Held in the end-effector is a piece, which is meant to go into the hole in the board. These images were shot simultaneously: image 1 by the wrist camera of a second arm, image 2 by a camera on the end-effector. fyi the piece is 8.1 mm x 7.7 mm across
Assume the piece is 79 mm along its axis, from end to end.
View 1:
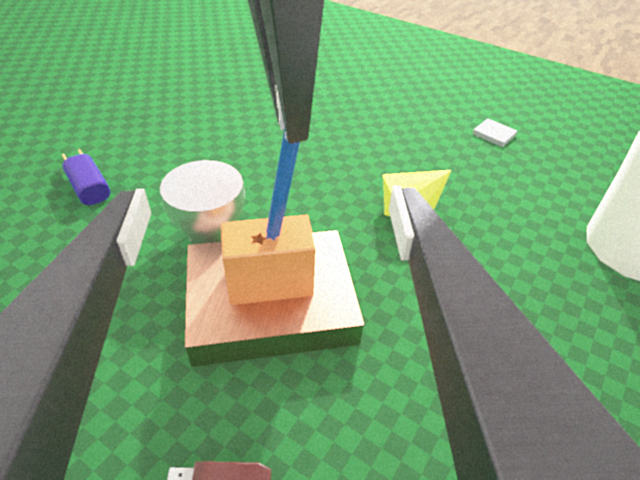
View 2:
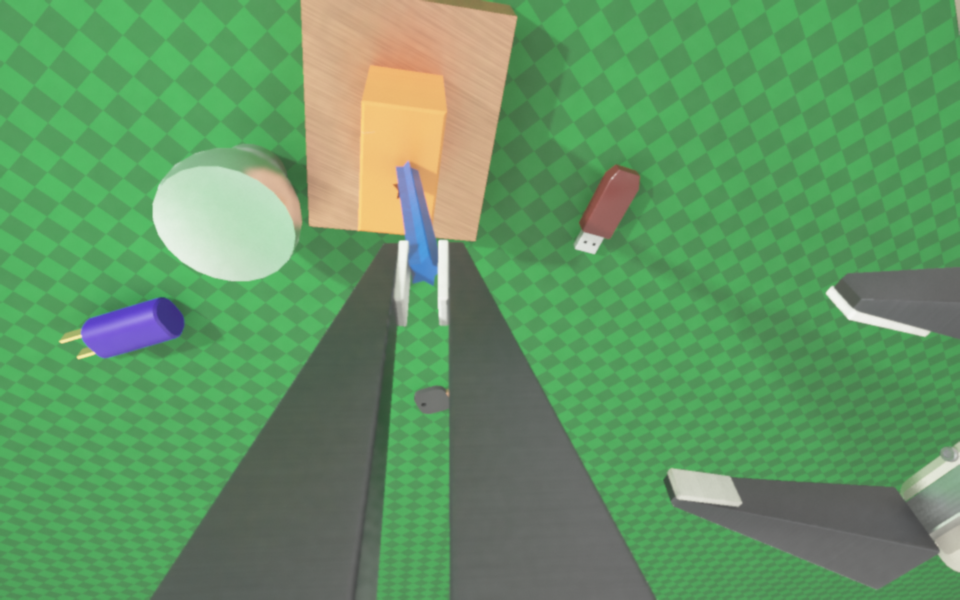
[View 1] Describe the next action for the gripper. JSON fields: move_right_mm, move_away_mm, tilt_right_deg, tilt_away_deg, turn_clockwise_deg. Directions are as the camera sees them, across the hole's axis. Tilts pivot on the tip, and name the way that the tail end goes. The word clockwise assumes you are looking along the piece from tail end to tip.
{"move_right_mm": -7.5, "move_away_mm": -0.8, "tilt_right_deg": -9, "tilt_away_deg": 3, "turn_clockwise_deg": -5}
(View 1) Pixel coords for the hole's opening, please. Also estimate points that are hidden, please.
[258, 239]
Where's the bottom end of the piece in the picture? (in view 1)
[272, 235]
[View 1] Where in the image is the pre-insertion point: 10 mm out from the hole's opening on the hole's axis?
[257, 225]
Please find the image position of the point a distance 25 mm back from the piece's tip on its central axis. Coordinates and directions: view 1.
[278, 202]
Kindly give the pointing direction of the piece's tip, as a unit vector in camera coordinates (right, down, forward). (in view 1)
[-0.20, 0.67, 0.71]
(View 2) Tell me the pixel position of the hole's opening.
[406, 189]
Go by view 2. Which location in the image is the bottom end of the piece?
[406, 172]
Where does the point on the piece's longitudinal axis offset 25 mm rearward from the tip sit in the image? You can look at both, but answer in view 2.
[410, 195]
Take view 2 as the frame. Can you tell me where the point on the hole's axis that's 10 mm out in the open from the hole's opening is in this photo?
[405, 202]
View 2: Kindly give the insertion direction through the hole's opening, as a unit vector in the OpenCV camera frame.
[-0.09, -0.63, 0.77]
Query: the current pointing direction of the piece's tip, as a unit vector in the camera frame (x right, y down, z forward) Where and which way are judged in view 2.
[-0.17, -0.50, 0.85]
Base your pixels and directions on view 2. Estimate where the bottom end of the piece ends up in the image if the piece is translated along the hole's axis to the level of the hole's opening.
[406, 170]
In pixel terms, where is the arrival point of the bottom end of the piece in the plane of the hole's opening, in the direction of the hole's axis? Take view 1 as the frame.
[272, 237]
